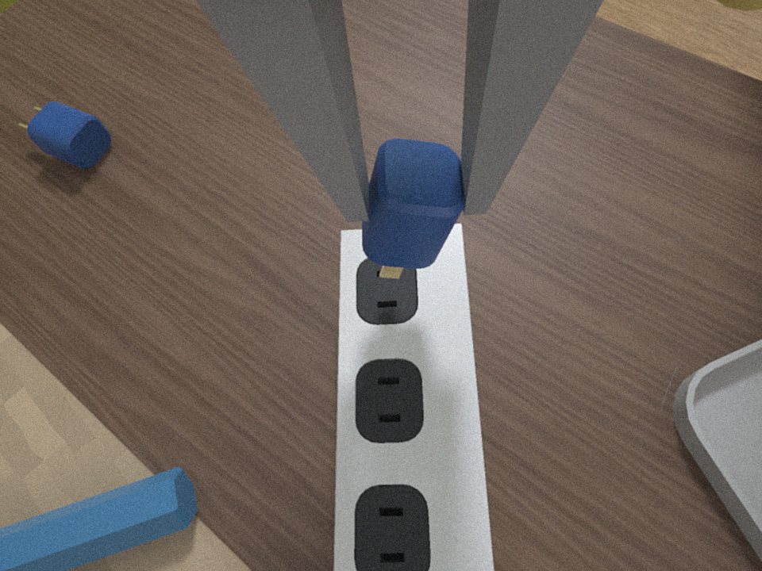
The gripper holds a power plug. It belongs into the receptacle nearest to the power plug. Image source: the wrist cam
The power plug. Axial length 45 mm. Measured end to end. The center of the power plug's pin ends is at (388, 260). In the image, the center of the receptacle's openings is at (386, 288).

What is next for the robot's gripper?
Tilt the power plug's top 16° left, pivoting on its lower end. Move the power plug 2.4 mm left and 0.8 mm closer to the camera. Then guide it straight in.
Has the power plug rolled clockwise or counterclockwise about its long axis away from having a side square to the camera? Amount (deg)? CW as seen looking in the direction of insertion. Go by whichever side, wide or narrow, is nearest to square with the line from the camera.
counterclockwise, 19°
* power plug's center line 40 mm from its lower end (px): (418, 184)
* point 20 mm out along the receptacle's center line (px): (382, 263)
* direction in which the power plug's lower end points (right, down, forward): [-0.19, 0.47, 0.86]
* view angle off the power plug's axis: 33°
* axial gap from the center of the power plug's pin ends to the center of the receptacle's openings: 20.3 mm
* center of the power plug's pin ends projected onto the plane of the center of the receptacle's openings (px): (392, 285)
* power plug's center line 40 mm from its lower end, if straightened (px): (377, 191)
